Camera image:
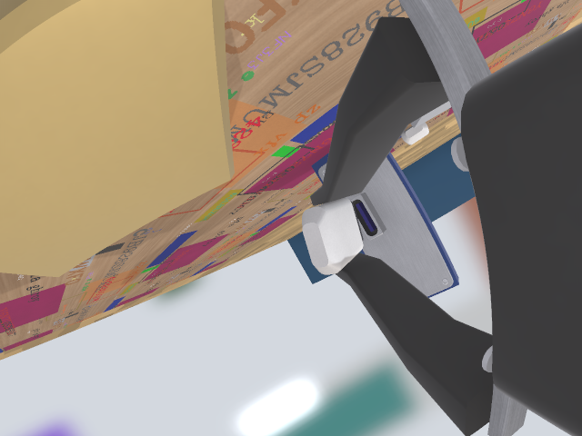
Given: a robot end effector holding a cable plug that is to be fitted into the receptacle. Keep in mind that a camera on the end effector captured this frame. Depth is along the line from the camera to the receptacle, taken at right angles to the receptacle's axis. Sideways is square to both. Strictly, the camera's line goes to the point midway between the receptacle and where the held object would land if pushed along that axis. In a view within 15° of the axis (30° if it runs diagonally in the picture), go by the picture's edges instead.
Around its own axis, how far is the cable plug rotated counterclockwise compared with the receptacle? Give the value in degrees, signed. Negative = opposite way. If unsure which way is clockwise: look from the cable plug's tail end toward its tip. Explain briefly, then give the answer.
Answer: Across its tip, its midline runs from (345, 200) to (358, 244)
Matched to the receptacle, that would run from (340, 202) to (363, 242)
So it's rolled about 15° clockwise
=> -15

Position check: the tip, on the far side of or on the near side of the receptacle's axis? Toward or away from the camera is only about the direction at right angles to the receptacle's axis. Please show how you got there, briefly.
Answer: Tip at (352, 222), receptacle at (364, 217)
Gap along the axis ≈ 28.4 mm
Pushed straight in, it lands at (366, 214)
Its miss has a component of 3.7 px to the near side
Scale that way ≈ 1.44 px/mm
Offset = 3.7 / 1.44 = 2.6 mm
=> Near side

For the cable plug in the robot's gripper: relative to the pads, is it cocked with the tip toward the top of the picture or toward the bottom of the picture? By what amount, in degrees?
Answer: 0 degrees
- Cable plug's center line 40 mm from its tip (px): (322, 241)
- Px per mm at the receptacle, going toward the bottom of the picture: 1.5
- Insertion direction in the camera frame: [0.52, -0.20, 0.83]
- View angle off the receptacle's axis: 20 degrees
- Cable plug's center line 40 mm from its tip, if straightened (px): (322, 241)
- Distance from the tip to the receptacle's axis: 2.9 mm
